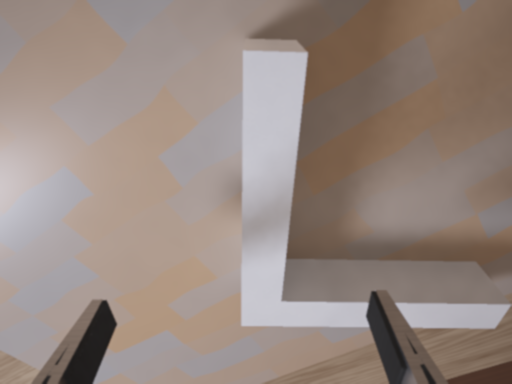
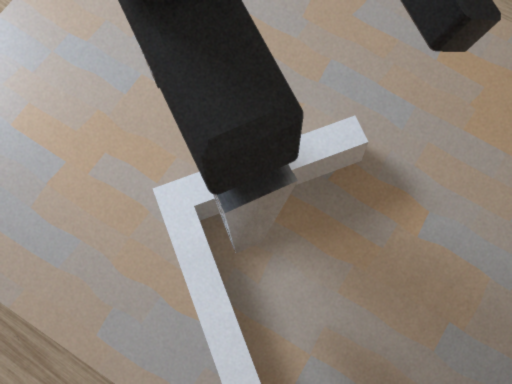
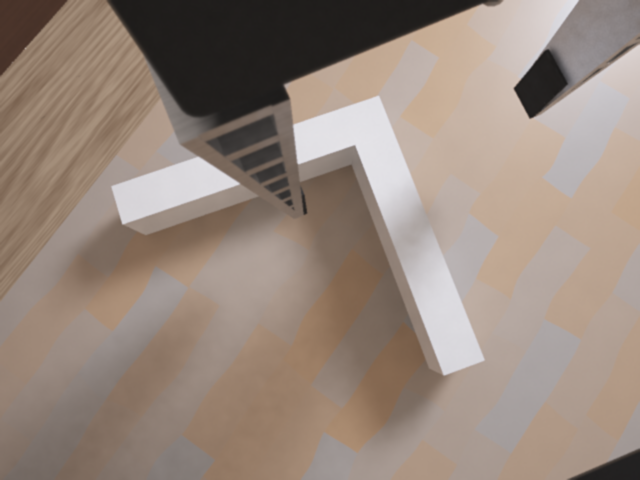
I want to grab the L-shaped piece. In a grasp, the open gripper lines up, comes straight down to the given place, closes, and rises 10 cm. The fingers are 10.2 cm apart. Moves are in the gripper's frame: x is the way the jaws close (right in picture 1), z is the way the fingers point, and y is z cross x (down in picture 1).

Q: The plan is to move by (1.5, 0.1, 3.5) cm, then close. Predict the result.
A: It's held firmly, and lifts cleanly.

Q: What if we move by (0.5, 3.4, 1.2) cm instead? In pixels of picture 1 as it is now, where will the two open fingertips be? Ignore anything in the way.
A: (150, 334) and (359, 328)

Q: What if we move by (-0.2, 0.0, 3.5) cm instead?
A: (135, 251) and (342, 244)

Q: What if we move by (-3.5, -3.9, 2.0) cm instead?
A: (14, 207) and (276, 197)

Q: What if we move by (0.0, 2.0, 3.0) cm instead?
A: (145, 287) and (344, 280)

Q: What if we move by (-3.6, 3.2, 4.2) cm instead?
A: (93, 286) and (272, 280)
